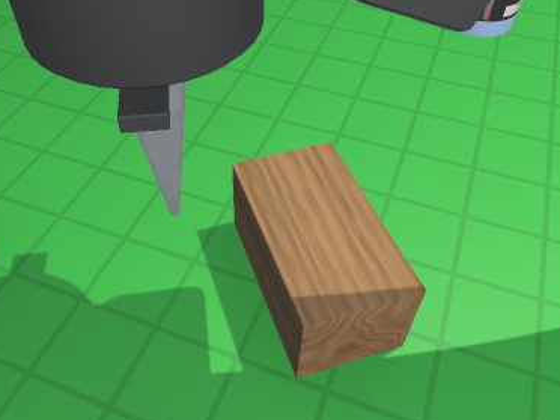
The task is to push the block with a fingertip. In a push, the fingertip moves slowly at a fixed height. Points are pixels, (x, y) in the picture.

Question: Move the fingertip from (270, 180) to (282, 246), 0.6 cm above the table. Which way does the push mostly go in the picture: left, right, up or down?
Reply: down

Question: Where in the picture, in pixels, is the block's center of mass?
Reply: (314, 251)

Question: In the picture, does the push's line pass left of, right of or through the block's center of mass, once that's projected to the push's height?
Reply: Left of it

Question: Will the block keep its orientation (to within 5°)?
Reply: No.
